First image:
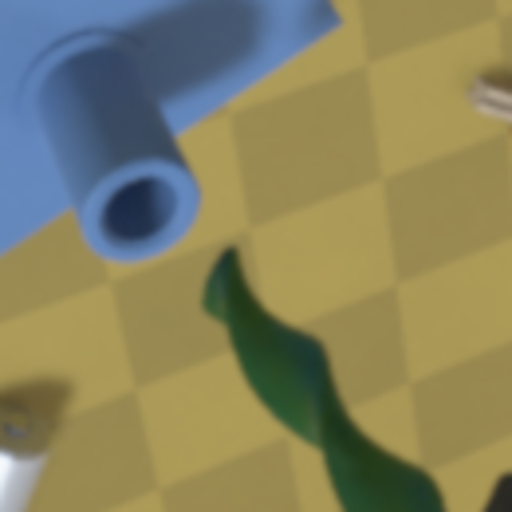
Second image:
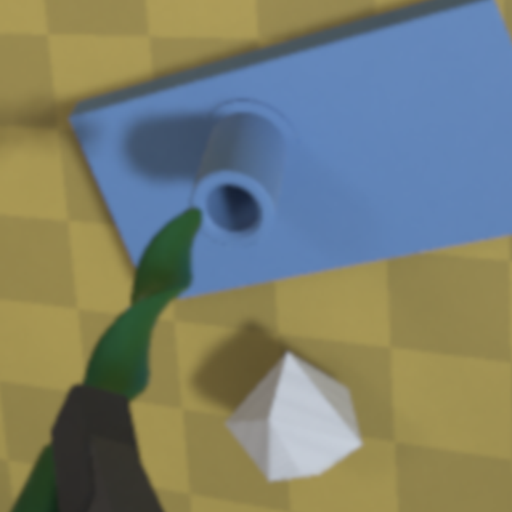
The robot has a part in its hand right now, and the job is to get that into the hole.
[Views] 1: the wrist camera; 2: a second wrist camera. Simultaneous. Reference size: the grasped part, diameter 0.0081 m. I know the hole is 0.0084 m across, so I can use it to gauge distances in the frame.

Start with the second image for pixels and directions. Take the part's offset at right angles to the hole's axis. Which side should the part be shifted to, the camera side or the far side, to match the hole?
The far side, 1.2 mm.
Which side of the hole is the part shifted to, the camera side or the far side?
The camera side, 1.2 mm.
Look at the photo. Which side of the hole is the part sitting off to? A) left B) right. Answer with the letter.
A
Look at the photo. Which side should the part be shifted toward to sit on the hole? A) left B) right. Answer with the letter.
B
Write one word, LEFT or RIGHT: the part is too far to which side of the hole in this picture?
LEFT
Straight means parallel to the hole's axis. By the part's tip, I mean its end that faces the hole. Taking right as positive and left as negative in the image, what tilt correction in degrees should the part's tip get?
-5°
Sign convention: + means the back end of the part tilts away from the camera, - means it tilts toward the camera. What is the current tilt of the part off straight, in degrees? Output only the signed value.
+7
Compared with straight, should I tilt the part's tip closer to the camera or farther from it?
Farther from the camera.
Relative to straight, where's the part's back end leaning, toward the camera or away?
It's leaning away from the camera.
